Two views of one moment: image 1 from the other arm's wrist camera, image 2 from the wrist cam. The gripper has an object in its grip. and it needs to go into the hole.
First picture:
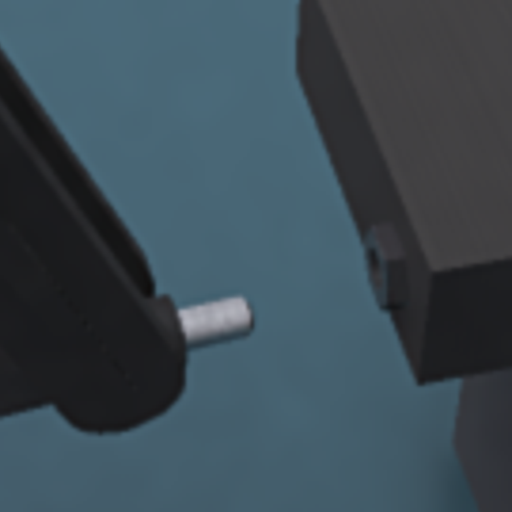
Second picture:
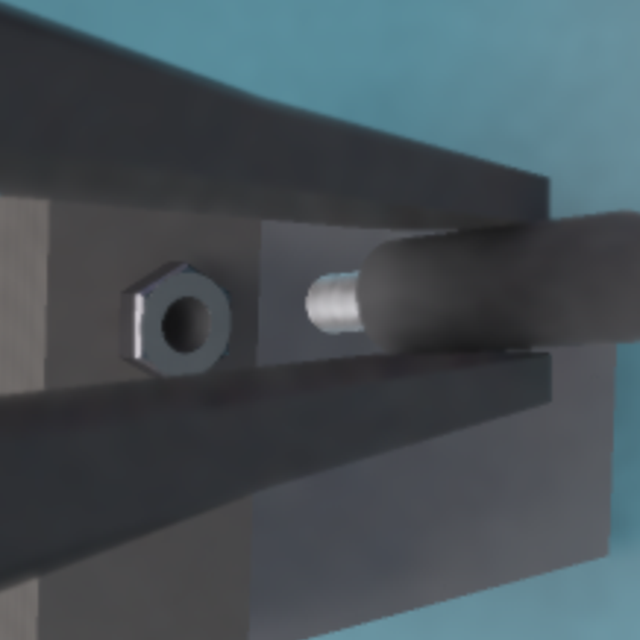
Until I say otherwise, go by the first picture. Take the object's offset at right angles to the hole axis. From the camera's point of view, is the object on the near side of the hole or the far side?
The near side.
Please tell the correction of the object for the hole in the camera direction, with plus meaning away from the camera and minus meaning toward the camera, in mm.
+1 mm
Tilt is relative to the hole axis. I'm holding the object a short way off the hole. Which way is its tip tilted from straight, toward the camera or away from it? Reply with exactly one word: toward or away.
away
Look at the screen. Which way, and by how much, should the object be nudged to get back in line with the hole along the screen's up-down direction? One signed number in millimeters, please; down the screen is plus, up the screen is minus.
-3 mm
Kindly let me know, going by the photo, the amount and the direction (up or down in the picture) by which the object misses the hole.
Down, 3 mm
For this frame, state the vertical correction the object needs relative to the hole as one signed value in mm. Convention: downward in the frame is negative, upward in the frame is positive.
+3 mm
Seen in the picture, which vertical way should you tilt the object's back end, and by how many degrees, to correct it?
Up, 3°
